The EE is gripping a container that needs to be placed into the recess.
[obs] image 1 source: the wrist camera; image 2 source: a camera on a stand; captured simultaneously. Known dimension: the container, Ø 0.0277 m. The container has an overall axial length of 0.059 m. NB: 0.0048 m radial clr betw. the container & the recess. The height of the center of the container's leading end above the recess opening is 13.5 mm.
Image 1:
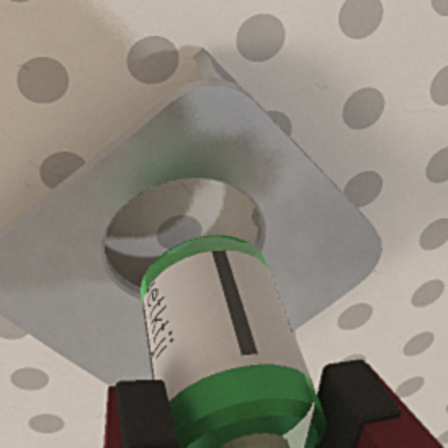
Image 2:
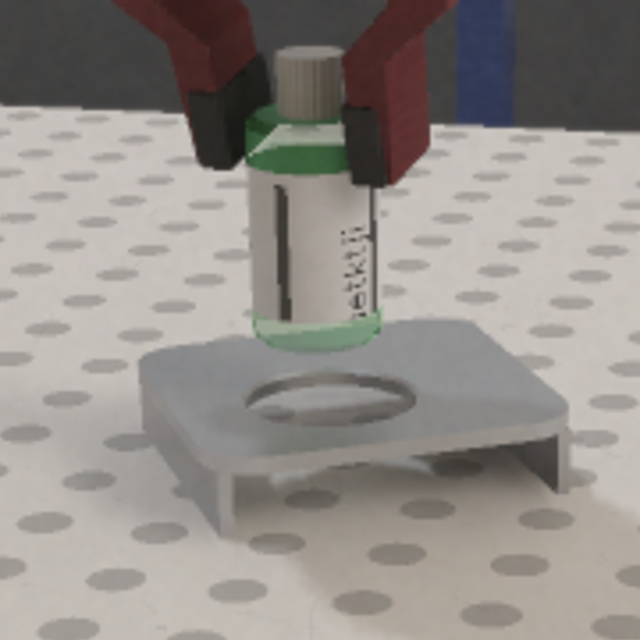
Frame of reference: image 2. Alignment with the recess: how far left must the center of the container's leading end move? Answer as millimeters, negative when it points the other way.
-2.4
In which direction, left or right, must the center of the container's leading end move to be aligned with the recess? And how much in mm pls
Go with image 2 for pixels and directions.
Right, 2.4 mm
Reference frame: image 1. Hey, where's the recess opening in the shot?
(184, 245)
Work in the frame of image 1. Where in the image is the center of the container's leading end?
(203, 278)
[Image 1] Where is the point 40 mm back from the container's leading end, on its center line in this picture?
(240, 423)
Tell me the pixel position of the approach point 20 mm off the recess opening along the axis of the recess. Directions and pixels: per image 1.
(198, 303)
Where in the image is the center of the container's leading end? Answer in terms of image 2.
(318, 336)
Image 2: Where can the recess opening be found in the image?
(330, 396)
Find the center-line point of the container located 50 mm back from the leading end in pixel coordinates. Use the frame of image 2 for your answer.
(311, 98)
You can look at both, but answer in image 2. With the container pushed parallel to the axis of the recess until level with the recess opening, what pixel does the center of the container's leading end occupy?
(319, 397)
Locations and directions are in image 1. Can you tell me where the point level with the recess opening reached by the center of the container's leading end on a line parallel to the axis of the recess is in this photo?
(193, 241)
